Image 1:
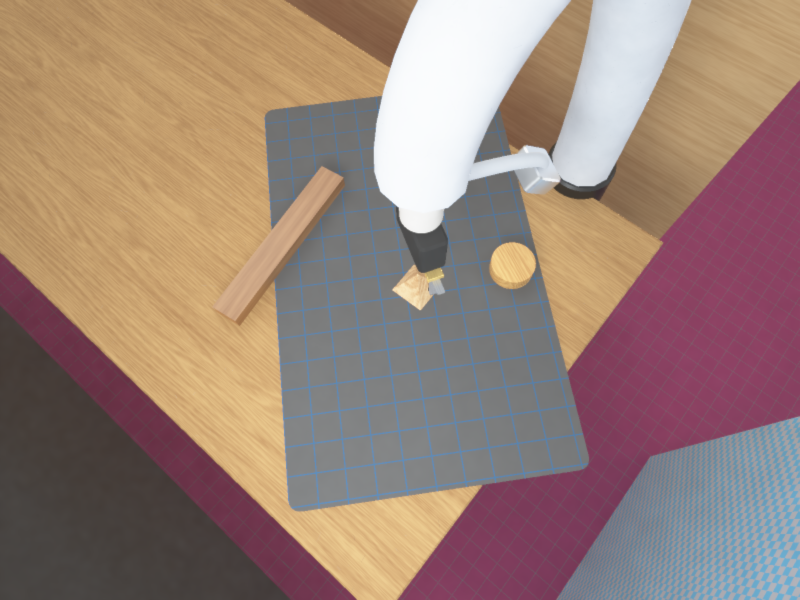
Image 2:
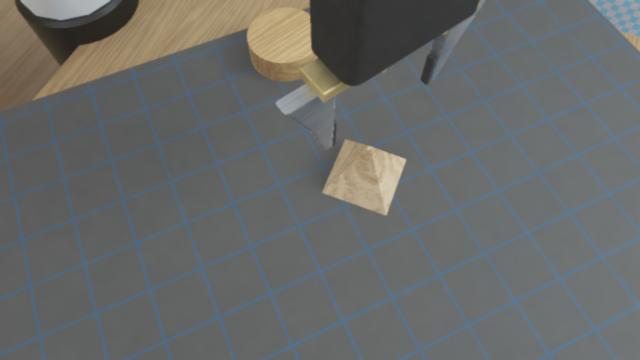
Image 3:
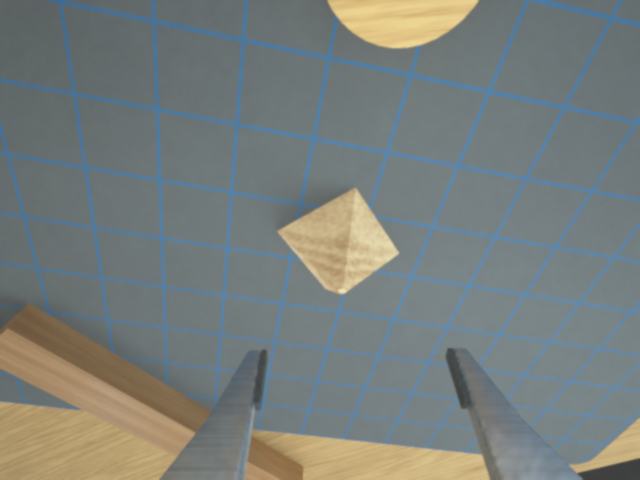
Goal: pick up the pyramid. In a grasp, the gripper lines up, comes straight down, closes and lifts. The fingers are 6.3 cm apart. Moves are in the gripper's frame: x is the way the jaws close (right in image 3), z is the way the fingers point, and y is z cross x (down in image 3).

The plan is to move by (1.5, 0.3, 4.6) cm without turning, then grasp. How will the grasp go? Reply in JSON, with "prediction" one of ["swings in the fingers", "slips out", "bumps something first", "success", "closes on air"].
{"prediction": "slips out"}

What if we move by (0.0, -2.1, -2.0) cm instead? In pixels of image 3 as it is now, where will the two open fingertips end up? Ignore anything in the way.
(253, 360) and (474, 357)

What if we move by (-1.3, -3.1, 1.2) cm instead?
(225, 264) and (413, 261)
